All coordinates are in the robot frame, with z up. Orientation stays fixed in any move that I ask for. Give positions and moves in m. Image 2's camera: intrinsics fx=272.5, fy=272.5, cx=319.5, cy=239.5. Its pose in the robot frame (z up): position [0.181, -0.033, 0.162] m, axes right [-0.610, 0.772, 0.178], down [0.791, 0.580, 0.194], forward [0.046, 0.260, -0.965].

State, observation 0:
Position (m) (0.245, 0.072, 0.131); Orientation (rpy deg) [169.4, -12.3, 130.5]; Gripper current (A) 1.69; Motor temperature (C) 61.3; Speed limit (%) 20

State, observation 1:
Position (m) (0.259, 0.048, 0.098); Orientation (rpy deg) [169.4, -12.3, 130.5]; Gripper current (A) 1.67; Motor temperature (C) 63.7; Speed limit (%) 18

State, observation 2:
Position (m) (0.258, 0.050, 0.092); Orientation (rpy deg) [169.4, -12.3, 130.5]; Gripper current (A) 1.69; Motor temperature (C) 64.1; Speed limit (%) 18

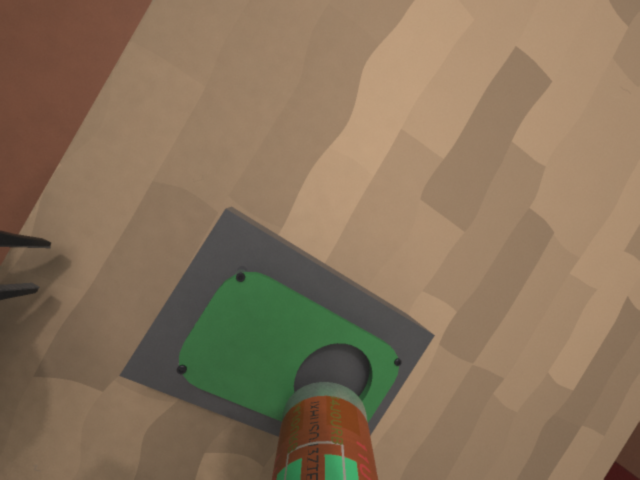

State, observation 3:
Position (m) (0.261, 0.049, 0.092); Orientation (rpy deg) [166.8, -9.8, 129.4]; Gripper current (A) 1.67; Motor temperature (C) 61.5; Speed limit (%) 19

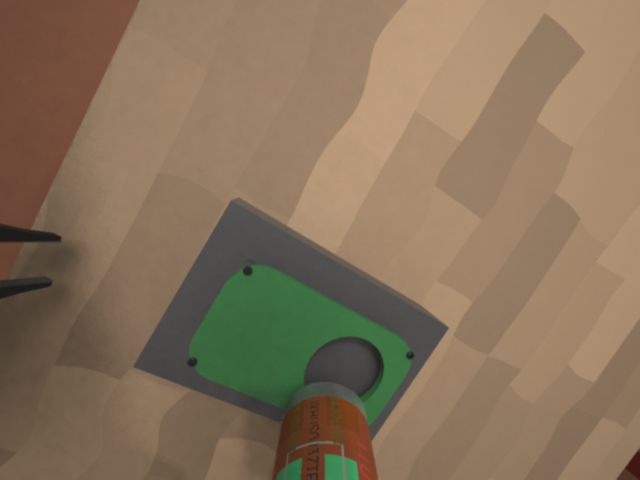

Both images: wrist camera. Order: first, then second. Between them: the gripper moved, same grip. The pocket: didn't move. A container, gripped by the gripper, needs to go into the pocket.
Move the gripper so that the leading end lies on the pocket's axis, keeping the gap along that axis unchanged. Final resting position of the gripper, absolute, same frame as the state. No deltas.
(0.241, 0.048, 0.092)

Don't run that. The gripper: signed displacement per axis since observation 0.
(0.016, -0.023, -0.039)

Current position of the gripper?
(0.261, 0.049, 0.092)
